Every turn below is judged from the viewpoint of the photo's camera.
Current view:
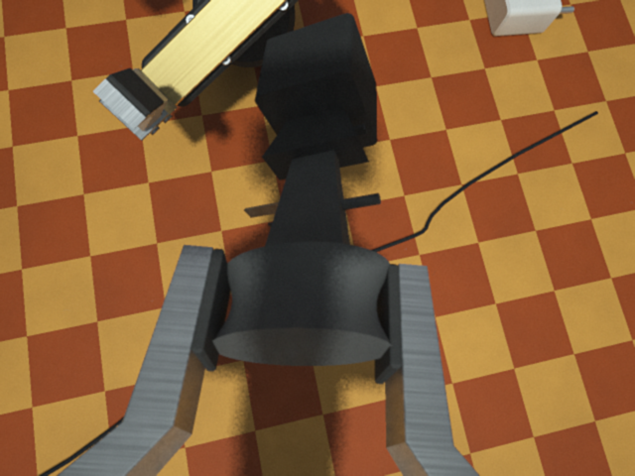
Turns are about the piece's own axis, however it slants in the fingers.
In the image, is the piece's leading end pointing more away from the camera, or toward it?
Away
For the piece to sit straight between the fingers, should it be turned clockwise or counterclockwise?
Clockwise
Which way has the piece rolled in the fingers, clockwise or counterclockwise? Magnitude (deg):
Counterclockwise, 25.7°
